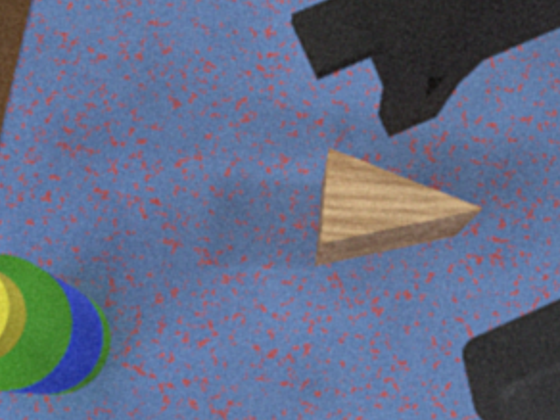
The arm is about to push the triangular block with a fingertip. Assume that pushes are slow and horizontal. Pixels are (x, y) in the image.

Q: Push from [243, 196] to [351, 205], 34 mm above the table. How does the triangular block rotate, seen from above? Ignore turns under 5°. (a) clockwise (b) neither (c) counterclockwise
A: b
